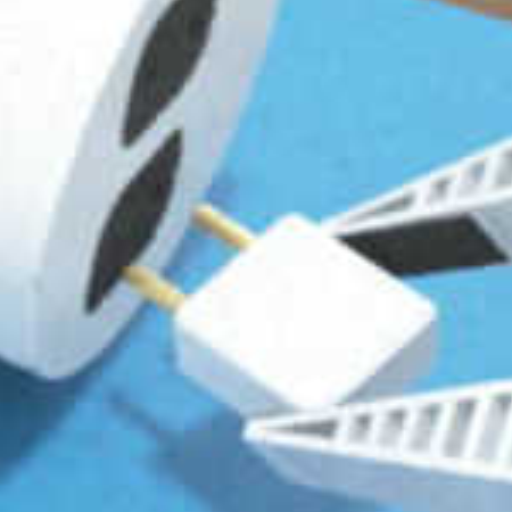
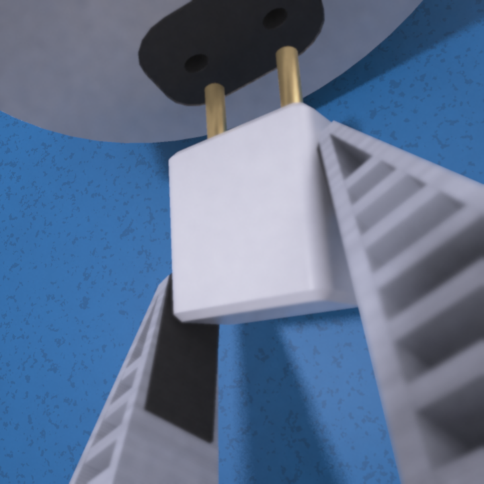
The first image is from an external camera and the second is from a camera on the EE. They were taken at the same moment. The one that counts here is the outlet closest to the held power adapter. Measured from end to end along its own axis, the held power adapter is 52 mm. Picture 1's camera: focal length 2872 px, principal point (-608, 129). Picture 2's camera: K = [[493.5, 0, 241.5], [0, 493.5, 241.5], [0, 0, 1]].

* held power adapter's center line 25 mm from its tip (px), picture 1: (264, 311)
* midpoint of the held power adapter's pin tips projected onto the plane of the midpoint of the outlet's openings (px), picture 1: (133, 228)
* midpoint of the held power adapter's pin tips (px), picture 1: (163, 241)
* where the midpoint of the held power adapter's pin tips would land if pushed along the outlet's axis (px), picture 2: (238, 47)

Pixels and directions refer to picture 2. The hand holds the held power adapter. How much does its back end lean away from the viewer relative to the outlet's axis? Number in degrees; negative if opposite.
1

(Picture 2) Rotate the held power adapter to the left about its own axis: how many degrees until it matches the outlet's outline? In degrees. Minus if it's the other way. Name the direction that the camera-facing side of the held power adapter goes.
-18

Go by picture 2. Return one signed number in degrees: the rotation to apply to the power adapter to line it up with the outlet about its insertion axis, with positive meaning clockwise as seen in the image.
18

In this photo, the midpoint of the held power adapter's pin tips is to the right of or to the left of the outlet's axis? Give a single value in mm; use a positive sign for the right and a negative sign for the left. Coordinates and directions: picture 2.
0
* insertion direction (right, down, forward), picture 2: [-0.34, -0.88, 0.32]
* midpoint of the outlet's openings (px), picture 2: (235, 41)
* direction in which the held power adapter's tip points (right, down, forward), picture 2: [-0.07, -0.96, 0.25]
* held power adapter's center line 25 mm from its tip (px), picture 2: (257, 179)

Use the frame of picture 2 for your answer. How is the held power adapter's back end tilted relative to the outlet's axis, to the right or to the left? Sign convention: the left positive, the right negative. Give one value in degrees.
17

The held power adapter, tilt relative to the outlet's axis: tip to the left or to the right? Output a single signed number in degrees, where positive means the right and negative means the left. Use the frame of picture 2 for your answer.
17
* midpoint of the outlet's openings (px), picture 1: (135, 220)

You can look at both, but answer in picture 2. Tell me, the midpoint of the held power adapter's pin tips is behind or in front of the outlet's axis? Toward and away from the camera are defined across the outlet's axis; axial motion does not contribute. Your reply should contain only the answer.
behind

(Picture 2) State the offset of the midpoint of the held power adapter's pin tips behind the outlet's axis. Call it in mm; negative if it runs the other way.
2
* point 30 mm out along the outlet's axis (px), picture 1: (279, 283)
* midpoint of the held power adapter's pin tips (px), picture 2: (248, 70)

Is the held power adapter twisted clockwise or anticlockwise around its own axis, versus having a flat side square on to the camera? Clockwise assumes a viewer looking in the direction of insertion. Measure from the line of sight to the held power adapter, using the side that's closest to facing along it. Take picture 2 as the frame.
anticlockwise
